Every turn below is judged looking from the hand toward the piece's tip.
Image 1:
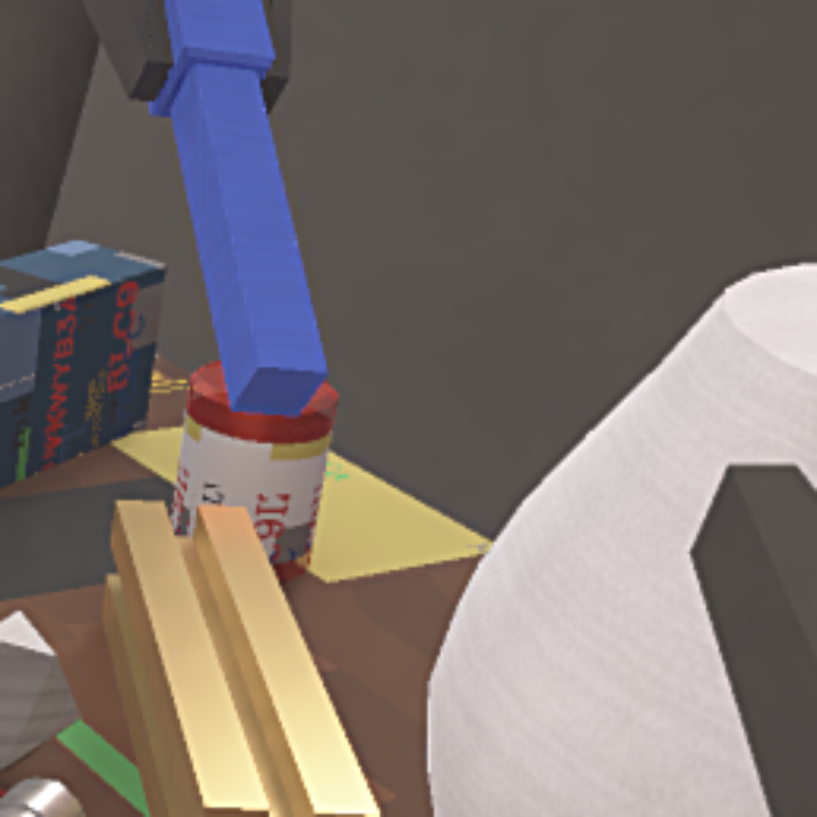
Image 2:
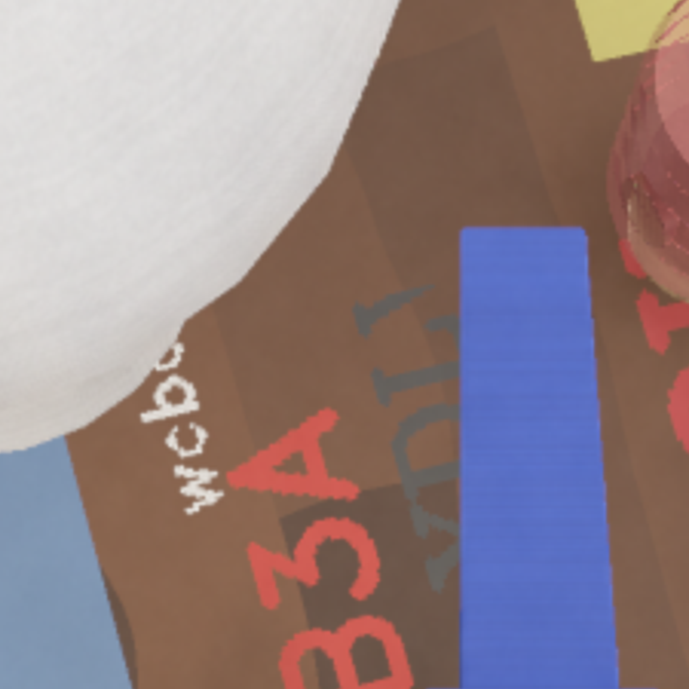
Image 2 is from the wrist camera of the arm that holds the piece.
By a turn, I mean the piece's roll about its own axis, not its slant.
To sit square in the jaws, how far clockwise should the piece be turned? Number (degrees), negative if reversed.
0
